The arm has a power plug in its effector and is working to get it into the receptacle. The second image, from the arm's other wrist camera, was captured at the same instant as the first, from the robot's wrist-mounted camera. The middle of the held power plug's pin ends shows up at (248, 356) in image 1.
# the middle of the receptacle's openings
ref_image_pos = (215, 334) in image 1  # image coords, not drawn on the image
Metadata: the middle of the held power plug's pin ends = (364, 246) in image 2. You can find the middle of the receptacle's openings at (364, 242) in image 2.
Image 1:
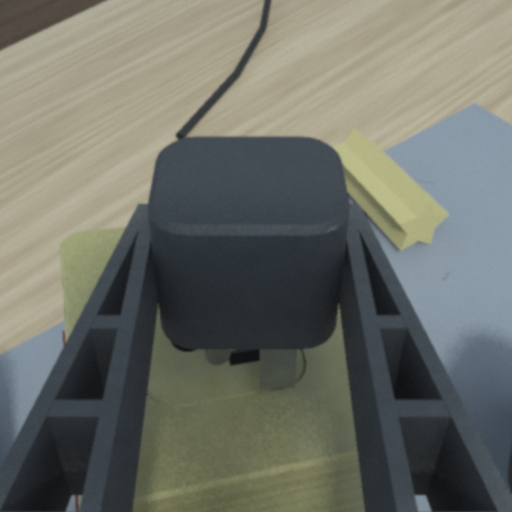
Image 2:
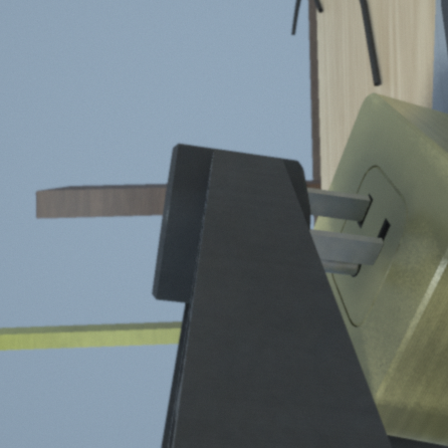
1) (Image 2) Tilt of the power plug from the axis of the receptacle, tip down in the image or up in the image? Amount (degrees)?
up, 6°

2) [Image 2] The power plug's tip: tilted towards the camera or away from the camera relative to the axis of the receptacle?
towards

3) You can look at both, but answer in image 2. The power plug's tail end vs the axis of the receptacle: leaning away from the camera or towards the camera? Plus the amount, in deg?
away, 3°

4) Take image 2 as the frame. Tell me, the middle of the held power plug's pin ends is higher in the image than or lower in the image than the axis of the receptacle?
lower

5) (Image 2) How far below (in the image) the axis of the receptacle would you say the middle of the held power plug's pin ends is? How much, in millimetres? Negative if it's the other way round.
1.0

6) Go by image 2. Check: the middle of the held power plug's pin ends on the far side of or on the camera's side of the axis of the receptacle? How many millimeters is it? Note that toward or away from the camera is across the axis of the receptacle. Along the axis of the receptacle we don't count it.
camera's side, 10.6 mm

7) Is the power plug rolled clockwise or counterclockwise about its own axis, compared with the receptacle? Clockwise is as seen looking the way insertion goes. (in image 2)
clockwise

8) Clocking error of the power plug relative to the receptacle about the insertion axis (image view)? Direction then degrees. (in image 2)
CW 16 deg
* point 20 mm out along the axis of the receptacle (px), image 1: (224, 262)
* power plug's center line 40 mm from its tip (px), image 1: (248, 194)
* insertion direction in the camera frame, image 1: [-0.11, 0.82, 0.57]
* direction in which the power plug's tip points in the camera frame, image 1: [0.00, 0.80, 0.59]
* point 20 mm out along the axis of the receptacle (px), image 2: (284, 223)
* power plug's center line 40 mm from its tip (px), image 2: (179, 222)
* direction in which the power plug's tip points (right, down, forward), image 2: [0.98, 0.14, 0.10]
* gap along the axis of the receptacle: 4.5 mm
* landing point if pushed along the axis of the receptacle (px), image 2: (383, 251)
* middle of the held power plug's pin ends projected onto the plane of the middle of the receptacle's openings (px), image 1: (246, 371)
